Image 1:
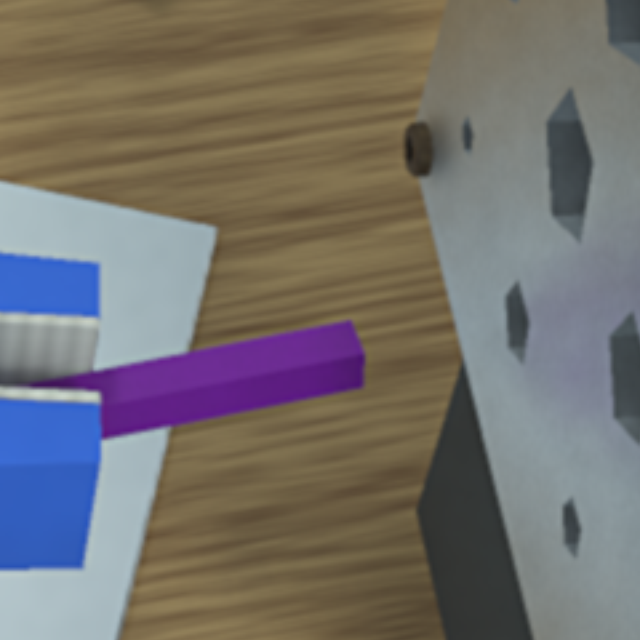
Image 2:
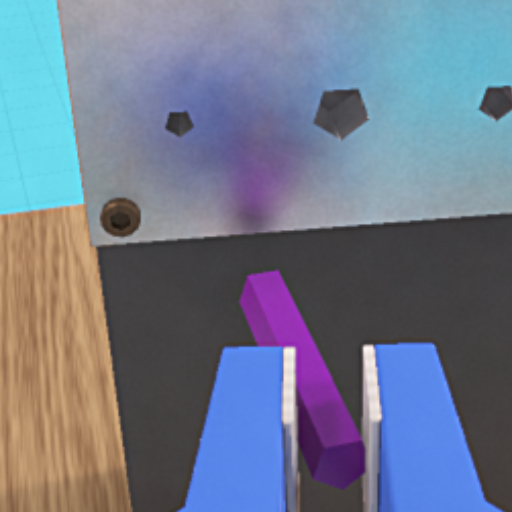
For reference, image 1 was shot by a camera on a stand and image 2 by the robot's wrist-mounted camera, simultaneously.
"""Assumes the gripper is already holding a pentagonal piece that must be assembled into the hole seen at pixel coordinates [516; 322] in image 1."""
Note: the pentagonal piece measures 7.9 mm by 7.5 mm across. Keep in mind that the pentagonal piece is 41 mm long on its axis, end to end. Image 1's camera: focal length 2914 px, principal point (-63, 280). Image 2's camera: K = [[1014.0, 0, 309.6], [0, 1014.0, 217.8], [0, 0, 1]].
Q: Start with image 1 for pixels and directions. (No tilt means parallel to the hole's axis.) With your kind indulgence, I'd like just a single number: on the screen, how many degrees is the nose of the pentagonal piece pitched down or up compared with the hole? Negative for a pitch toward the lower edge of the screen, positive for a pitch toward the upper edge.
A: +7°
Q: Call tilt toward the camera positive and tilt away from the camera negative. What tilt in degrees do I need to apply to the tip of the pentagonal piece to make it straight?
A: +4°
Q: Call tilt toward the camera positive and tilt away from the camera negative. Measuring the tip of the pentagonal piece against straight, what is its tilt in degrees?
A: -4°
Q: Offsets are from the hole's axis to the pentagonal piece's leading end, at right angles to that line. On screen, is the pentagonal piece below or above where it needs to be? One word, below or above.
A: below
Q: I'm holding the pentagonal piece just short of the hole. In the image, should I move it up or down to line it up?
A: up
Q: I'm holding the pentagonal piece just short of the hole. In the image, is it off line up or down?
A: down
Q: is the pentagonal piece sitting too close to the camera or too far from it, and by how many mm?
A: too far from the camera, 28 mm
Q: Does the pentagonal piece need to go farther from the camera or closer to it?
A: Closer to the camera, by 28 mm.
